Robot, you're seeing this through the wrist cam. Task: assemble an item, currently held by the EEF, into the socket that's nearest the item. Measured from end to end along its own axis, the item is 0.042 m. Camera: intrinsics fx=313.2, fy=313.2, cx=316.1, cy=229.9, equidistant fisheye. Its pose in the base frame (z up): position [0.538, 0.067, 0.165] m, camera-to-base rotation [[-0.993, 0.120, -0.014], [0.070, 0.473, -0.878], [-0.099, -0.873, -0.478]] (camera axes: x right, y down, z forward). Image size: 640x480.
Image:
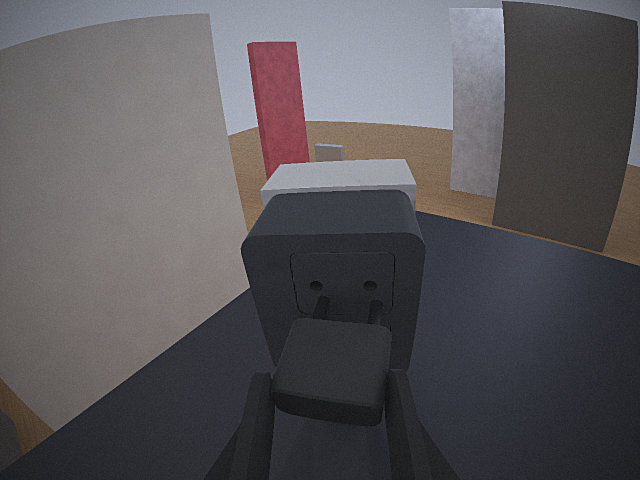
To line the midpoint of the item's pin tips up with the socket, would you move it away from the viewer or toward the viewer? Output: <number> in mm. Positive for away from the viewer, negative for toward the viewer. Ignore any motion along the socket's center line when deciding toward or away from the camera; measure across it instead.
-5.4
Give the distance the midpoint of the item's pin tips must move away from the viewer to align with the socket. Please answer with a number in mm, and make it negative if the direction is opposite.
-5.4
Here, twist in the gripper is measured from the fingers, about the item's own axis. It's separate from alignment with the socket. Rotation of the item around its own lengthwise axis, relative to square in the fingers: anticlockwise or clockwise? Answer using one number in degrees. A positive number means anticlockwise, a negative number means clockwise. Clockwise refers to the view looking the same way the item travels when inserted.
5
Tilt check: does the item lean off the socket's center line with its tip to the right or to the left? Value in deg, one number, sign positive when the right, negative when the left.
6
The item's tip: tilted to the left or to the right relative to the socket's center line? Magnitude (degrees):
Right, 6°
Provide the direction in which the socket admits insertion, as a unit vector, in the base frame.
[-0.20, -0.98, 0.00]
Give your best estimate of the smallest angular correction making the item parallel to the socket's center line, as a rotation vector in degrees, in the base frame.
[6, -1, 7]
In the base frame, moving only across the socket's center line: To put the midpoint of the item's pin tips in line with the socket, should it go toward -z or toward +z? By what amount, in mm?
+z, 5.6 mm
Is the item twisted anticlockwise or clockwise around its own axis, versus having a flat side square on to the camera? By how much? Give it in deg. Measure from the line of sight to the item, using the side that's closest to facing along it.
Anticlockwise, 10°
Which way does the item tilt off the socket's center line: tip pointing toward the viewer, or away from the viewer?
Toward
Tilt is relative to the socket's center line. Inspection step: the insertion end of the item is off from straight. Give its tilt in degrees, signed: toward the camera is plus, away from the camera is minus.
7°
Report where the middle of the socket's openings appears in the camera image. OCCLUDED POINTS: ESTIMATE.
(343, 286)
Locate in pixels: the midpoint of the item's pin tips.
(350, 300)
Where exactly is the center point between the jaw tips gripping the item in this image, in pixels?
(329, 380)
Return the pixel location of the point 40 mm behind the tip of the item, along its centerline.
(326, 403)
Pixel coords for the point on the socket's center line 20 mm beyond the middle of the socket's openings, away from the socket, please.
(338, 327)
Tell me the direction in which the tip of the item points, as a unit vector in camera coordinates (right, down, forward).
[0.23, -0.58, 0.78]
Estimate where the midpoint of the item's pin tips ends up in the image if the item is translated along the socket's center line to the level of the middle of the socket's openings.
(350, 298)
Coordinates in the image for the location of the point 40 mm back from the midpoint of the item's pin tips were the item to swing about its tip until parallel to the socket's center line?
(341, 398)
